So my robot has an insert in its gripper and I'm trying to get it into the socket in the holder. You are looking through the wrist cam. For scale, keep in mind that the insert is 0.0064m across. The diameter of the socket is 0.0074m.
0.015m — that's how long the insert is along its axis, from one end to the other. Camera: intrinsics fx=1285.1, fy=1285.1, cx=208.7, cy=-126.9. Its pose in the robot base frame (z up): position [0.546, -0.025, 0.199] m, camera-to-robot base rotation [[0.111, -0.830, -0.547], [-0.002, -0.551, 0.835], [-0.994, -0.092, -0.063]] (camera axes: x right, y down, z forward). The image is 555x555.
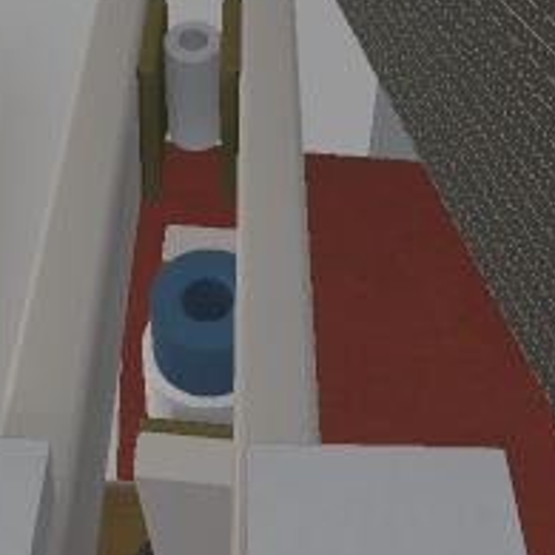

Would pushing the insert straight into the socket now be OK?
No. Shift the insert 0.08 cm right and 0.75 cm away from the camera. Then guide it straight in.

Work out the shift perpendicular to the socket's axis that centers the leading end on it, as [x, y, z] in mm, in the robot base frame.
[0.5, 7.5, -0.6]

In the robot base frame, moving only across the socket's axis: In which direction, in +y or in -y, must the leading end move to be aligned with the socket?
+y

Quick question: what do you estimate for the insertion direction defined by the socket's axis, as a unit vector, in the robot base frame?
[-0.99, 0.06, -0.13]
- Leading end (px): (196, 129)
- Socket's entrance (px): (207, 297)
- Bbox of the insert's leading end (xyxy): [168, 108, 223, 150]
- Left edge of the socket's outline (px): (181, 298)
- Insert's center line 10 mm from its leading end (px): (193, 69)
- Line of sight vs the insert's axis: 41 degrees
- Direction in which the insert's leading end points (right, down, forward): [0.02, 0.79, 0.61]
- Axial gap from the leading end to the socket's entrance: 4.30 cm
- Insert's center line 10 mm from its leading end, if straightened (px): (193, 68)
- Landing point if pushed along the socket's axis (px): (203, 345)
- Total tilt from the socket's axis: 1 degree
